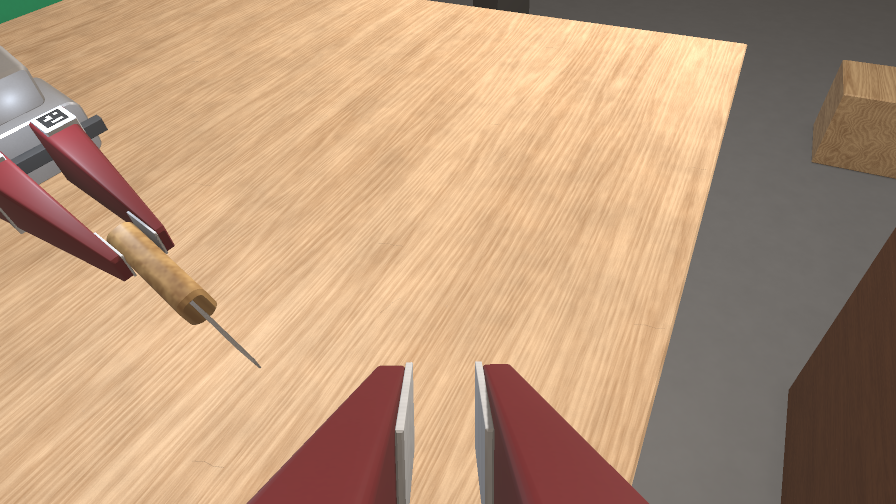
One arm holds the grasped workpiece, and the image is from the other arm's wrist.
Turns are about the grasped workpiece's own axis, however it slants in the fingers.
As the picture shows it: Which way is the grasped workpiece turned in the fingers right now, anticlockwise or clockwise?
anticlockwise

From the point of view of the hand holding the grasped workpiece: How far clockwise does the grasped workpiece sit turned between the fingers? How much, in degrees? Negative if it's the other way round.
10

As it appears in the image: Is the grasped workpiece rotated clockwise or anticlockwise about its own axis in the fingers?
anticlockwise
